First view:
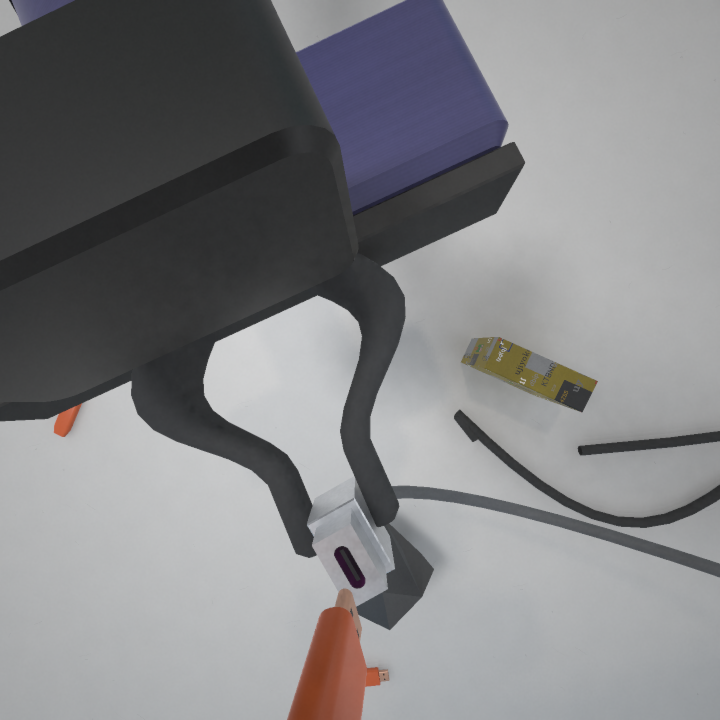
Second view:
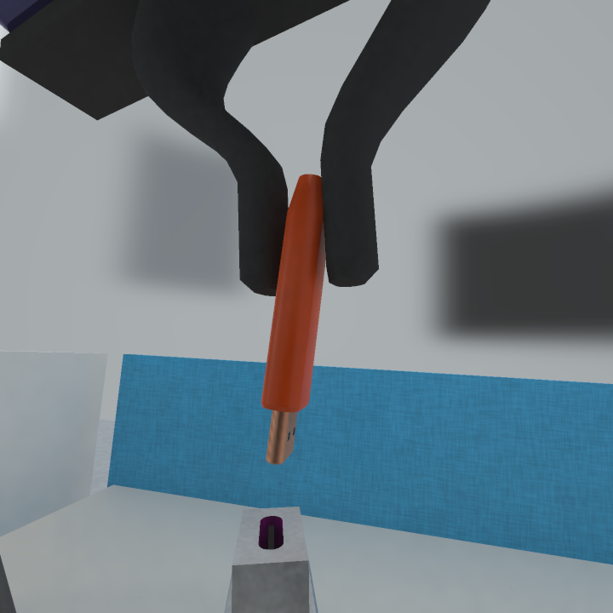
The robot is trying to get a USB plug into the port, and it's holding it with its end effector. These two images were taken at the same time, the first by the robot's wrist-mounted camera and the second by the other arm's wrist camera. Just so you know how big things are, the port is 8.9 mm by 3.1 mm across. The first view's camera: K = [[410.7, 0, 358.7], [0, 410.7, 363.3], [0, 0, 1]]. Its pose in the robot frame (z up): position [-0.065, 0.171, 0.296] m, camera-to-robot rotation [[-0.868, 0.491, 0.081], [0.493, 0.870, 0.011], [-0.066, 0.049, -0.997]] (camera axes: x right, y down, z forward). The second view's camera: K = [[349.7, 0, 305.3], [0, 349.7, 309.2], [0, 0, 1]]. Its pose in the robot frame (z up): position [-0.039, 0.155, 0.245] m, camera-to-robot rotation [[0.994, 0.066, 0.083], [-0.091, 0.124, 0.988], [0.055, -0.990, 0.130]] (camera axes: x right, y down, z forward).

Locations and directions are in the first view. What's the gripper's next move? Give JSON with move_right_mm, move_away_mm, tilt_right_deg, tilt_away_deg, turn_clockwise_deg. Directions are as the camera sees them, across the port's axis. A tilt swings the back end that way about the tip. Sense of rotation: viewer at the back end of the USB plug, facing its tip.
{"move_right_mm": -0.4, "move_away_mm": -2.9, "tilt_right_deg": 7, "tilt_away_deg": -4, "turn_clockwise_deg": -15}
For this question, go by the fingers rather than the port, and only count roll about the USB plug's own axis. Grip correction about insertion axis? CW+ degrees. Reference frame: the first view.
+16°
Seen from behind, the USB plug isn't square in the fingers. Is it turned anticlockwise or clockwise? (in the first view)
anticlockwise
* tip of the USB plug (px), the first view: (350, 610)
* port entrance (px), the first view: (349, 567)
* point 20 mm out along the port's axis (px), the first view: (346, 642)
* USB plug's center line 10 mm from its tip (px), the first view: (340, 658)
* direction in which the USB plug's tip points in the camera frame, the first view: [0.12, -0.09, 0.99]
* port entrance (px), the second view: (271, 531)
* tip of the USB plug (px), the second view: (279, 456)
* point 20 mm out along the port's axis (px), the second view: (271, 374)
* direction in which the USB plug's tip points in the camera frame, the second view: [-0.12, 0.98, -0.14]
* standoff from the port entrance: 8.5 mm
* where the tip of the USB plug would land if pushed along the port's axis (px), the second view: (280, 521)
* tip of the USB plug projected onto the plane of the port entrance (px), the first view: (351, 582)
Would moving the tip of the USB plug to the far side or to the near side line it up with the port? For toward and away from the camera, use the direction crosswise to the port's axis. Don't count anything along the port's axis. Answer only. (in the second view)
near side
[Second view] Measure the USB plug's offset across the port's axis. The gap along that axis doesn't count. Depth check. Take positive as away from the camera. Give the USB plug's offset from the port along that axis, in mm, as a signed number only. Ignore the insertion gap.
+2.6
